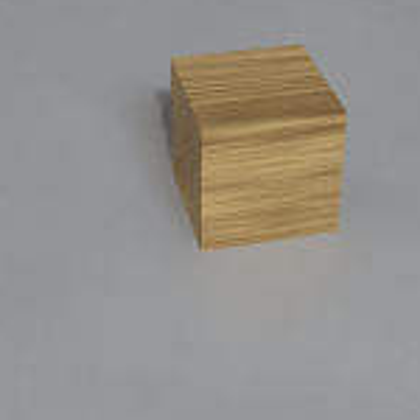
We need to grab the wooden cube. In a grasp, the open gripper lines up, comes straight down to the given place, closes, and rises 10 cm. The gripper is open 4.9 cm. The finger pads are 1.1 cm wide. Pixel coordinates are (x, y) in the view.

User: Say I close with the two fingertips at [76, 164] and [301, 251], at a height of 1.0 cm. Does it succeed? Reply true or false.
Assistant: false
